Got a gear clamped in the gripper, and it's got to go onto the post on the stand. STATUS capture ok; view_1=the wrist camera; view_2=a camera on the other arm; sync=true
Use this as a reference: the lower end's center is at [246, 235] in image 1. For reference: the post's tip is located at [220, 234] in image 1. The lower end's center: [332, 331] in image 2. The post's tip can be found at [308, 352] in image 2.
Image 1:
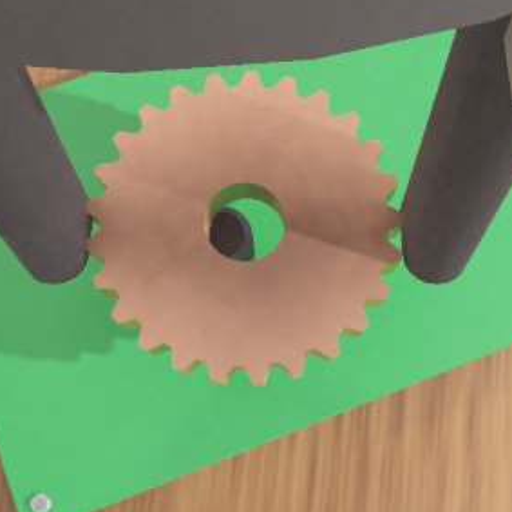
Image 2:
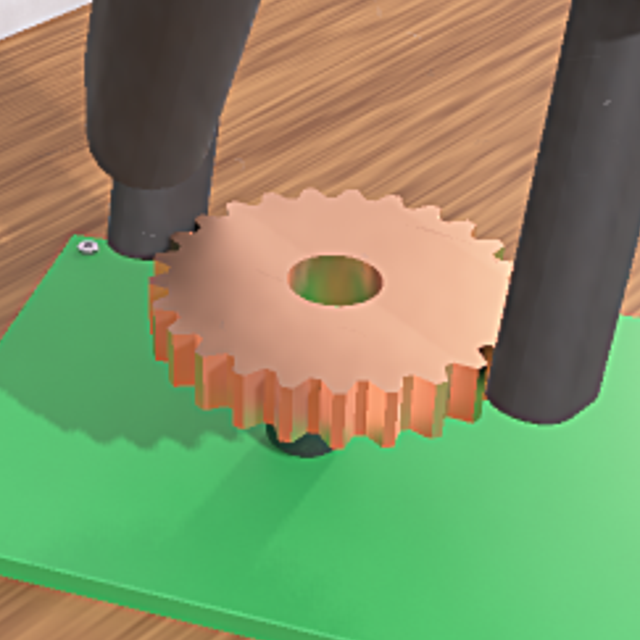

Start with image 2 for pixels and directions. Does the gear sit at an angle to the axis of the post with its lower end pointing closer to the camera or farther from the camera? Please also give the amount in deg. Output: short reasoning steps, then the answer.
Lower end at [332, 331]
10 mm back along its center line: [334, 277]
If it were straight, that would be at [334, 277]
The difference has a component of 0.0 px closer to the camera
At about 3.56 px/mm, that's 0.0 / 3.56 = 0.0 mm
Its back end leans asin(0.0 / 10) = 0° that way
So: 0 degrees
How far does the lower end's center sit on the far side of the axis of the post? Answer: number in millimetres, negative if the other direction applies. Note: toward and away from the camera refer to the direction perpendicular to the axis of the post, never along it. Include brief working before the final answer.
Image 2: lower end at [332, 331], post at [308, 352]
Image 1: lower end at [246, 235], post at [220, 234]
Let g be the gap along the axis, d the offset away from image 2's camera, and s the offset to the right in image 2
s ≈ 3.6 mm
In image 2 it looks 3.6 mm out along the axis: 0.81 g + 0.59 d - 0.01 s = 3.6
In image 1 it looks -1.5 mm out along the axis: 0.26 g + 0.93 d + 0.24 s = -1.5
Solving: g = 8.0 mm, d = -4.8 mm
So: -4.8
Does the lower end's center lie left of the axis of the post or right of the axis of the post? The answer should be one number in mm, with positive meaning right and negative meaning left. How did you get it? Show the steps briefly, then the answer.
Lower end at [332, 331], post at [308, 352]
Gap along the axis ≈ 7.9 mm
Pushed straight on, it lands at [330, 371]
Its miss has a component of 23.1 px right
Scale that way ≈ 6.39 px/mm
Offset = 23.1 / 6.39 = 3.6 mm
So: 3.6
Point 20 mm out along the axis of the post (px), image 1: [212, 205]
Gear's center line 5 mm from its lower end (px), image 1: [245, 228]
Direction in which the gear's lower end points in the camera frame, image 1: [0.00, 0.16, 0.99]
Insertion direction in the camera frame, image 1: [0.00, 0.16, 0.99]
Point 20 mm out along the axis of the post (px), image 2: [312, 248]
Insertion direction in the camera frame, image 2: [0.08, 0.86, 0.50]
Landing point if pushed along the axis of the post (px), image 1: [248, 245]
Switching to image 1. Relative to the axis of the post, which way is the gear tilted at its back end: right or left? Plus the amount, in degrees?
0 degrees
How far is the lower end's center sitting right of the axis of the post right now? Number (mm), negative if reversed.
5.6
